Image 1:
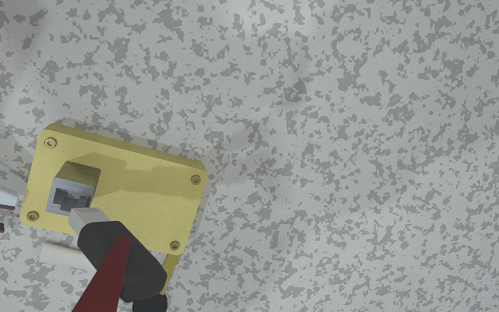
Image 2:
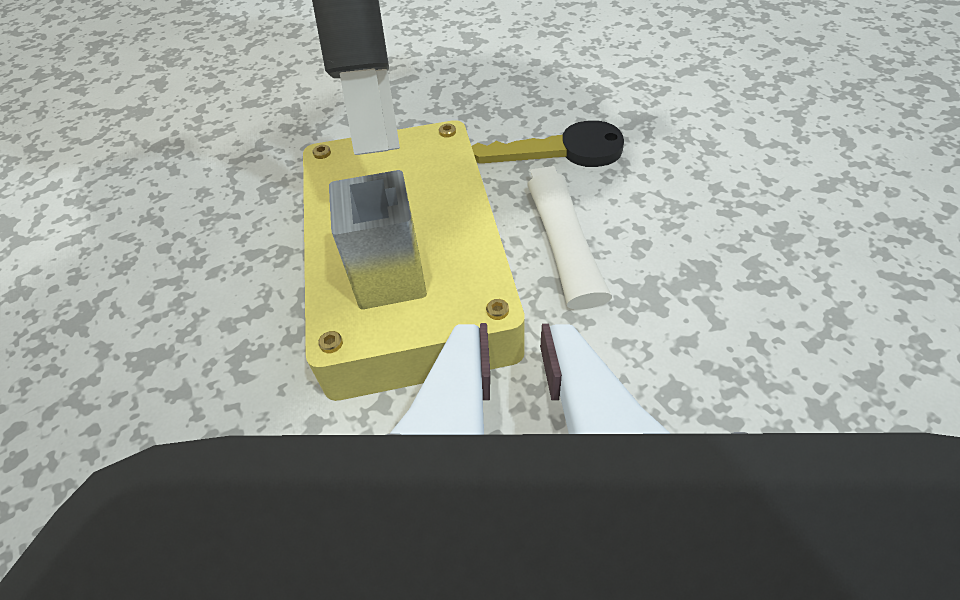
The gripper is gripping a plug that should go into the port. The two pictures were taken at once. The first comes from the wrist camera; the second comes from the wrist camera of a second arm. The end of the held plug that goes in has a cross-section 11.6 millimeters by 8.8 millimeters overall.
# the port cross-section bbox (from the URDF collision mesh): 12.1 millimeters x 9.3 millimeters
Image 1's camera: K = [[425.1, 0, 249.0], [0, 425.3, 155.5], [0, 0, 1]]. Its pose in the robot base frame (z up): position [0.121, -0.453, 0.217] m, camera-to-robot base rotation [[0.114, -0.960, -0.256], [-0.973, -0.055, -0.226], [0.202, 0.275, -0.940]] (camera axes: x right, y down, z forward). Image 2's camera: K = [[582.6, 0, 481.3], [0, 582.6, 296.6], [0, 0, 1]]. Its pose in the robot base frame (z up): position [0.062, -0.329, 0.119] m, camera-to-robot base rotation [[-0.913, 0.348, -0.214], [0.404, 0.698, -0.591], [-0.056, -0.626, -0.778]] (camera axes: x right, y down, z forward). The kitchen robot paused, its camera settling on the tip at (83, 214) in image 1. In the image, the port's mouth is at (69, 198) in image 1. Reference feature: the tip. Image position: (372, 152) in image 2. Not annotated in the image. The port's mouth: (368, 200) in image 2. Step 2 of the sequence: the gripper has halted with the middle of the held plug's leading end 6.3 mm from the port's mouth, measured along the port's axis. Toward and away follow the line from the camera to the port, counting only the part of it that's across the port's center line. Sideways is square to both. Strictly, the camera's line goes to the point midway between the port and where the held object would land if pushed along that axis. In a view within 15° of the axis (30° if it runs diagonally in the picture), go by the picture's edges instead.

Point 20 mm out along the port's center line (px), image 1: (59, 218)
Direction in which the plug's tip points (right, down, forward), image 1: [-0.67, -0.41, 0.62]
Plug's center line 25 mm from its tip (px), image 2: (349, 16)
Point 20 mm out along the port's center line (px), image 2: (345, 114)
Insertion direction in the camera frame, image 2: [0.06, 0.63, 0.78]
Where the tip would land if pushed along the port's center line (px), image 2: (378, 176)
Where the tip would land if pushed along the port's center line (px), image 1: (85, 208)

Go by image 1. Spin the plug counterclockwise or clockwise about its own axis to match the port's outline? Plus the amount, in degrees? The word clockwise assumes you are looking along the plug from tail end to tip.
0°

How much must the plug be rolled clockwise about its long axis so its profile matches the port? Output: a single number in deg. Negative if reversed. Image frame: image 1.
0

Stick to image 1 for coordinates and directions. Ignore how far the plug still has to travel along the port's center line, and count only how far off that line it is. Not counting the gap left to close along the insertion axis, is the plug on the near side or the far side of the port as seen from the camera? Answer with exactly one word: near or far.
far

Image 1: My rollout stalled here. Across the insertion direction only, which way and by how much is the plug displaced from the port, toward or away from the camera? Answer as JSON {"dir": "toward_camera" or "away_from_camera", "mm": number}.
{"dir": "away_from_camera", "mm": 1.5}

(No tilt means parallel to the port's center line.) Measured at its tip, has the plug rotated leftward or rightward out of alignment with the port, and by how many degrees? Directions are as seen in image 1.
Leftward, 34°

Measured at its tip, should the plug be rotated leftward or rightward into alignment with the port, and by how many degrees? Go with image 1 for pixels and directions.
Rightward, 34°
